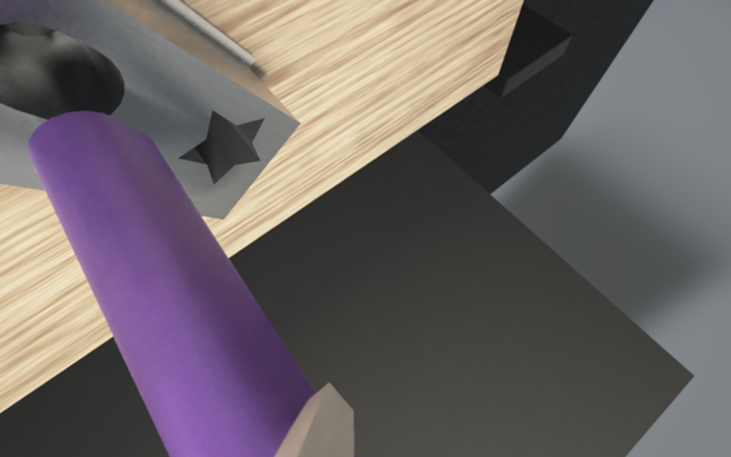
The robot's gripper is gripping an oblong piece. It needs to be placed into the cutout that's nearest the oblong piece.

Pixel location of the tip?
(100, 154)

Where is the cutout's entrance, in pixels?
(56, 79)

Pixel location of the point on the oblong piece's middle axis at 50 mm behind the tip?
(170, 278)

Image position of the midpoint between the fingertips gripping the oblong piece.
(280, 445)

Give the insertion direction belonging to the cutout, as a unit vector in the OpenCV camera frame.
[-0.62, -0.70, 0.37]

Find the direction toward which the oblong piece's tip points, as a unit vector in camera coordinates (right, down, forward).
[-0.61, -0.73, 0.31]

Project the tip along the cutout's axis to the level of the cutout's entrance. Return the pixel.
(73, 106)

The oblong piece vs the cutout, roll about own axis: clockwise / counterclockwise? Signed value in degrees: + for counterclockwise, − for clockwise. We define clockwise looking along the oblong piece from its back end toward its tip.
-11

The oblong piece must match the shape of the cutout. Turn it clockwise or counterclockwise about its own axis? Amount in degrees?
counterclockwise, 11 deg

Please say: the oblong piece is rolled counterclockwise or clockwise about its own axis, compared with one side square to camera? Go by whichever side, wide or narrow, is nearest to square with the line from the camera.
counterclockwise

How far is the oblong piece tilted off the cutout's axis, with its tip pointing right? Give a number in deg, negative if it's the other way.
0

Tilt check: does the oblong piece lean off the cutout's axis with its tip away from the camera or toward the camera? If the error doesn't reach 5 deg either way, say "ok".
ok

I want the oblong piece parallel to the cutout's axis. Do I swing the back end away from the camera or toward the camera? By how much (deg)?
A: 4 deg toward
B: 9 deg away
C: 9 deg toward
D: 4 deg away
A

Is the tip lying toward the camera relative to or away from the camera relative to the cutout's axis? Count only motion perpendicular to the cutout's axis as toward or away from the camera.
away

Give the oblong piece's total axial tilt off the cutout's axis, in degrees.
4 deg
